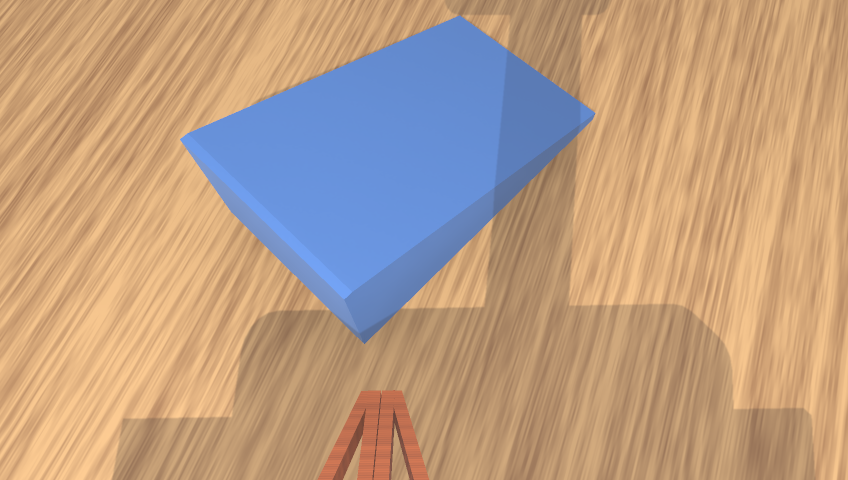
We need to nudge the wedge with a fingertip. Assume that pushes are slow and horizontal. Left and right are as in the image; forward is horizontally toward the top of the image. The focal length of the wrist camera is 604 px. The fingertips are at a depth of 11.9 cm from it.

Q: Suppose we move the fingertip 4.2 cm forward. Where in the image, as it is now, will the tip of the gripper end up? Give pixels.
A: [385, 208]

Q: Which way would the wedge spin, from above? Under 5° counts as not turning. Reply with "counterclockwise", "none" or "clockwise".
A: clockwise
